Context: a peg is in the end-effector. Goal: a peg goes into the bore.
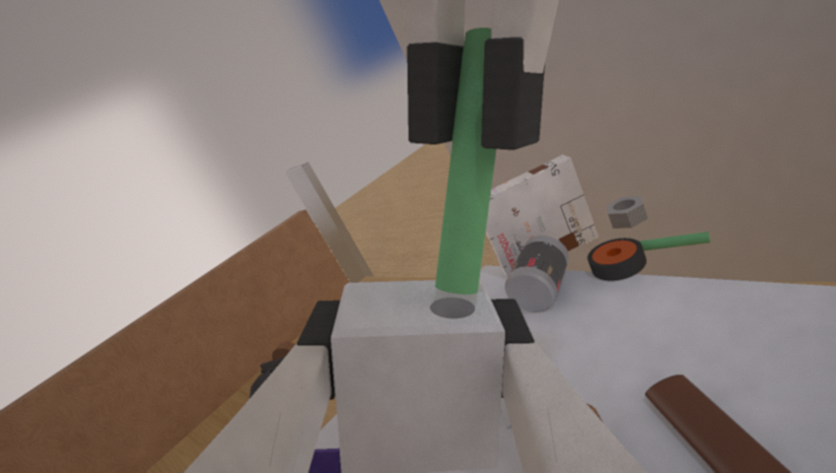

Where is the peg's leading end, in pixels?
(456, 288)

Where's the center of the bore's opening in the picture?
(452, 307)

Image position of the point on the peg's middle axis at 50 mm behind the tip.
(487, 41)

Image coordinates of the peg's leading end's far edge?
(455, 284)

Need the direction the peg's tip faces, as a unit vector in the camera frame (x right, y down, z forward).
[-0.12, 0.99, 0.10]

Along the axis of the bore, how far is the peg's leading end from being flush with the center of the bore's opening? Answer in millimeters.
3.6 mm

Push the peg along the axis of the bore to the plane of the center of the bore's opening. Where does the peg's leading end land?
(455, 304)

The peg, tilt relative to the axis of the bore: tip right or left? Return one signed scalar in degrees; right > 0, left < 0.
-6

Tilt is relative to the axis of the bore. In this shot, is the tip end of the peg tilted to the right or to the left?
It's tilted to the left.

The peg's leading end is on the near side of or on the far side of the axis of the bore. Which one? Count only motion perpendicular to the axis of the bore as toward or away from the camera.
far side

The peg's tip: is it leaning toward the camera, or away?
toward

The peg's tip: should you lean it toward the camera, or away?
away
